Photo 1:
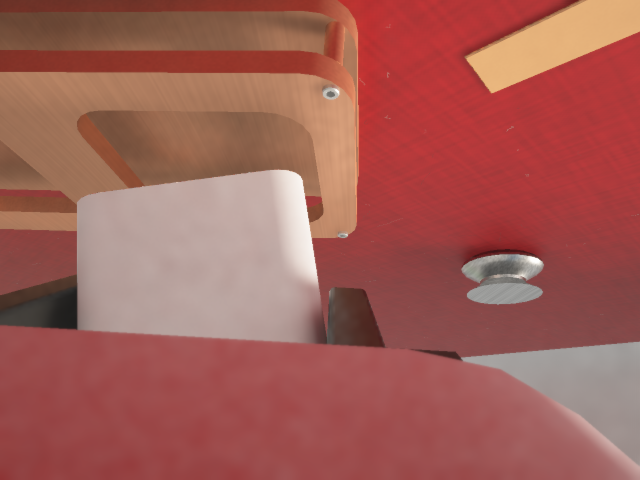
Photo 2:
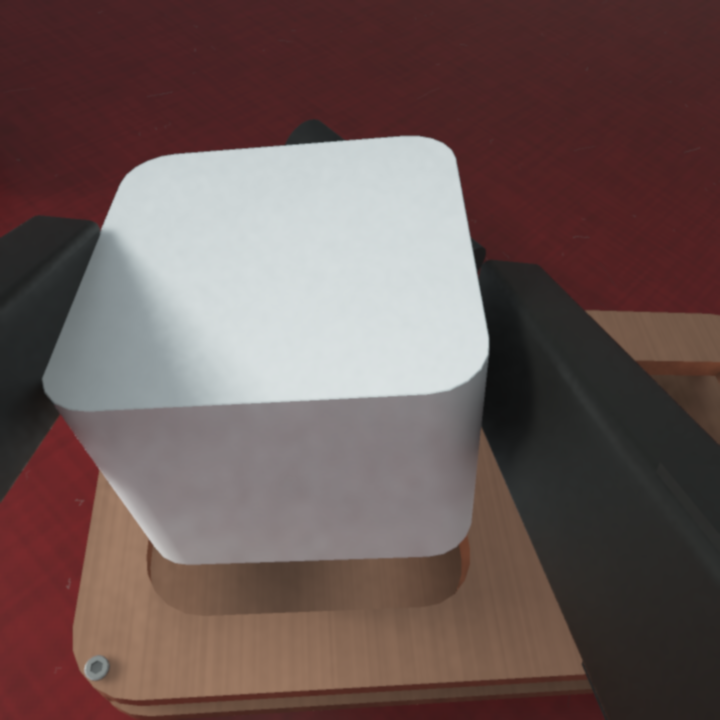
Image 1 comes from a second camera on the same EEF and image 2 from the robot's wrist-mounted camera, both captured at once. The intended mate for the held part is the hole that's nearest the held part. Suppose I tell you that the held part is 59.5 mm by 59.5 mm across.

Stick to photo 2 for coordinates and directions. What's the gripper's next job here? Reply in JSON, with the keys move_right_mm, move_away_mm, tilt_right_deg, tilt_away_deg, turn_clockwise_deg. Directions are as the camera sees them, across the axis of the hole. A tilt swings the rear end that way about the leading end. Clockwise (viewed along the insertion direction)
{"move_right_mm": 0.3, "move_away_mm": 0.3, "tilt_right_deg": 13, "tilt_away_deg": -4, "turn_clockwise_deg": -5}
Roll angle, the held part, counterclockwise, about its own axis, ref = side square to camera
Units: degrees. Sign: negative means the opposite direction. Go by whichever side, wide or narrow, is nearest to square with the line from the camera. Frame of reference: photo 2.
-13
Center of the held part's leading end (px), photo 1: (210, 221)
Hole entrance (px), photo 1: (216, 178)
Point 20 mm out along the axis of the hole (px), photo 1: (207, 233)
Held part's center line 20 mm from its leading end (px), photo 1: (215, 283)
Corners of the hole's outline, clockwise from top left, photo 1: (57, 109), (308, 112), (325, 224), (157, 220)
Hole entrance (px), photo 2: (310, 457)
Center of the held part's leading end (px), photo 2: (314, 423)
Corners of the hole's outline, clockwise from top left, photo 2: (171, 337), (432, 342), (480, 604), (139, 618)
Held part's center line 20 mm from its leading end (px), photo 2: (300, 359)
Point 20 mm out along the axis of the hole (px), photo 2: (317, 412)
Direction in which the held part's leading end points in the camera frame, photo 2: [0.09, 0.66, 0.75]
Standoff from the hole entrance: 16.0 mm
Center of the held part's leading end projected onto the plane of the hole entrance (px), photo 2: (308, 458)
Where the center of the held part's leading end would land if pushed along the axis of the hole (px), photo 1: (217, 177)
